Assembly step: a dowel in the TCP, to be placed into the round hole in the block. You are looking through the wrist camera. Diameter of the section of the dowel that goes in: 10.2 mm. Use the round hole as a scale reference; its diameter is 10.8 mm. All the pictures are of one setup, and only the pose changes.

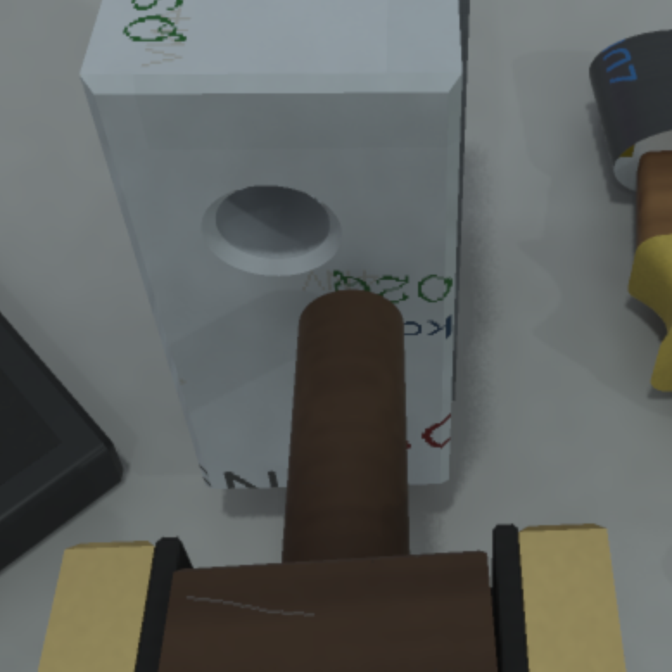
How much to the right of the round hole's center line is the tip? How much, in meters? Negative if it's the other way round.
0.0082
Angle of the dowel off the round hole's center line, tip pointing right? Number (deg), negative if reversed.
0
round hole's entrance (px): (272,232)
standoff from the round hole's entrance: 0.0049 m

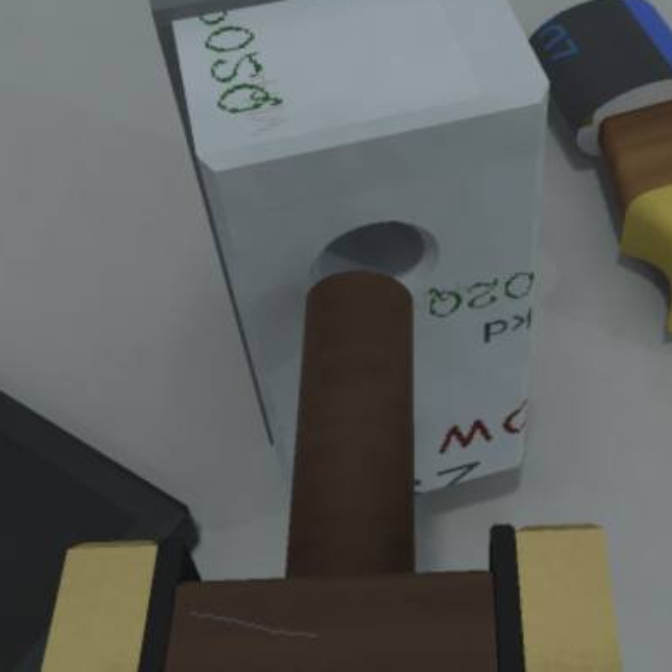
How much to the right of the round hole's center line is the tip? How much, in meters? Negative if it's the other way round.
-0.0024
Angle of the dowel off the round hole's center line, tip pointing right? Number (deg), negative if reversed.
14
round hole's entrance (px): (375,266)
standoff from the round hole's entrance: 0.0042 m

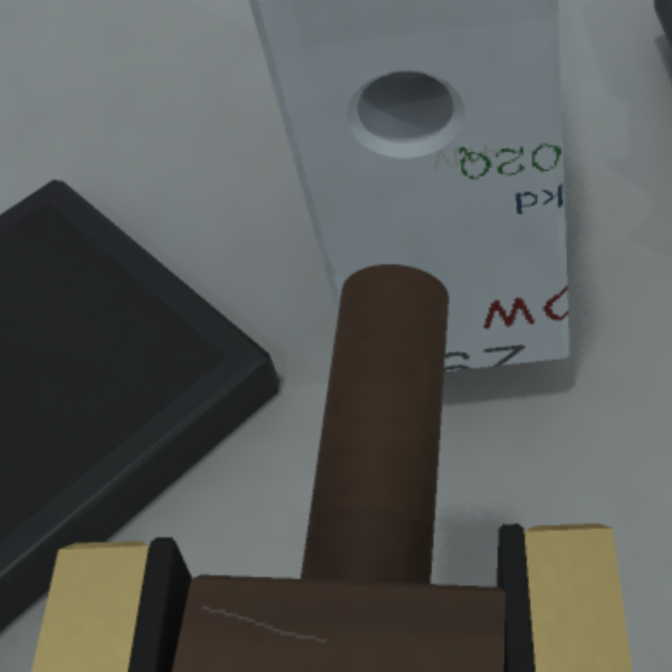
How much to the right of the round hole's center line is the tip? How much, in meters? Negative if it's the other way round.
-0.0019
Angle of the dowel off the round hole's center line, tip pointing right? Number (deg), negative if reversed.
6
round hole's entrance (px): (406,115)
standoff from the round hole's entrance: 0.0257 m

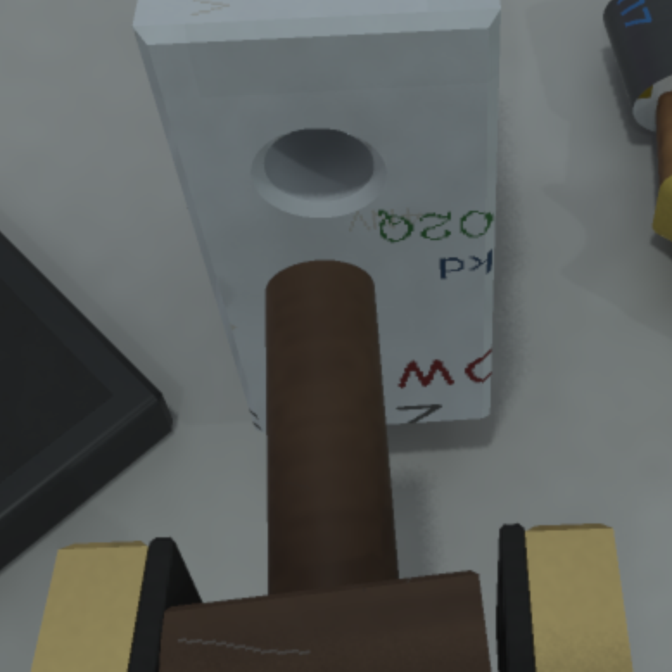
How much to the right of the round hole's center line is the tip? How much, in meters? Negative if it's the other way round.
0.0004
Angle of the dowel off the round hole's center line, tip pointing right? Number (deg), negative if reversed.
-3
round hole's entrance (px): (319,175)
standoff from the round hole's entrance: 0.0110 m
